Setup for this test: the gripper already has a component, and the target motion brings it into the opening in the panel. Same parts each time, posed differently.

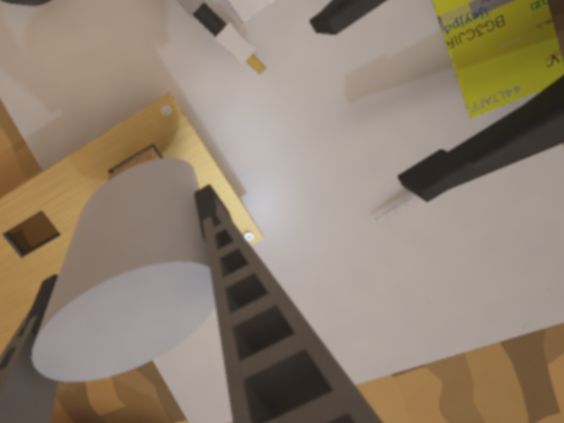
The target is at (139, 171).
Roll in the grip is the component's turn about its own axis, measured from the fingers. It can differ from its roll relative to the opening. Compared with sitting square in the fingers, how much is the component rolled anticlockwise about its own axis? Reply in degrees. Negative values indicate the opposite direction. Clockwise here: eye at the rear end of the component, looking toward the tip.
0
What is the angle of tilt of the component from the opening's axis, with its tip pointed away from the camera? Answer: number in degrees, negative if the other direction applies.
-2
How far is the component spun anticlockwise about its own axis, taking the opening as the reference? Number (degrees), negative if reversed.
0
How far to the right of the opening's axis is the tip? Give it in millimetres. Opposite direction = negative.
0
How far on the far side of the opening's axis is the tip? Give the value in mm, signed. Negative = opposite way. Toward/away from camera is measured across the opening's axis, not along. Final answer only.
0
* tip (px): (139, 172)
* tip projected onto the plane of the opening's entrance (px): (139, 171)

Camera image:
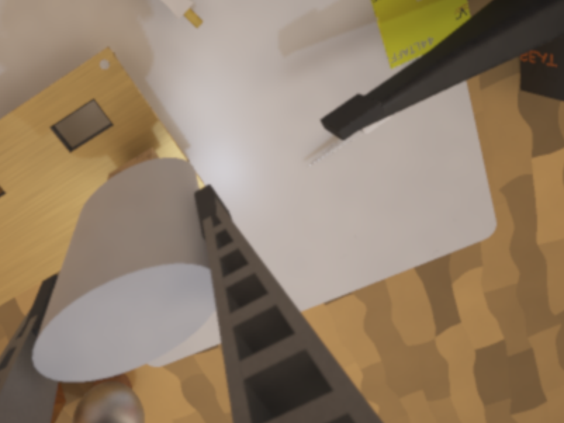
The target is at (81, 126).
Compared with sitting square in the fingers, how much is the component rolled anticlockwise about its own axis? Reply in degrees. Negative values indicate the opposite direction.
0
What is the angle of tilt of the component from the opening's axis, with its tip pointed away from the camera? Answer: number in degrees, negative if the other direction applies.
0
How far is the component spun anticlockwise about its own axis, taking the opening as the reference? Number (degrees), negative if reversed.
0
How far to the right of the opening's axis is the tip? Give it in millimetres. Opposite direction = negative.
31
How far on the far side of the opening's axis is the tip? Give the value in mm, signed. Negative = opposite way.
10
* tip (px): (138, 170)
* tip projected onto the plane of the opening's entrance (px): (139, 160)

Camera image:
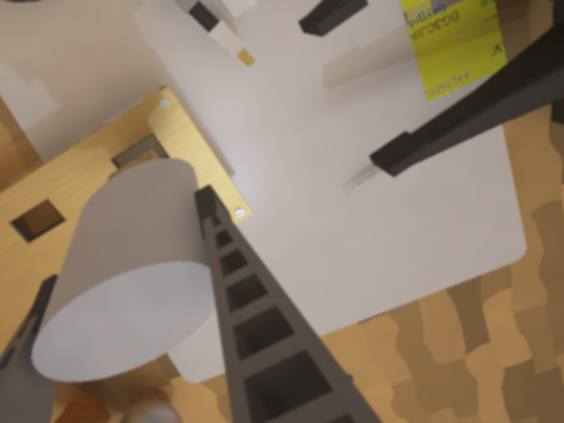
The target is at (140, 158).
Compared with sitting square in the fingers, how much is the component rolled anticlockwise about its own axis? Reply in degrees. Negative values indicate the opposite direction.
0
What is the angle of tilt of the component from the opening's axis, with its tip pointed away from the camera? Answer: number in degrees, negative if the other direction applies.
0
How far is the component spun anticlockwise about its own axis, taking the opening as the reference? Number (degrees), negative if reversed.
0
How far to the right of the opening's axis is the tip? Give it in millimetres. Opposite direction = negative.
0
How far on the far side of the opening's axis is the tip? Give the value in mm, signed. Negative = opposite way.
0
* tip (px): (139, 172)
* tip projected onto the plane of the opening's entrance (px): (140, 158)
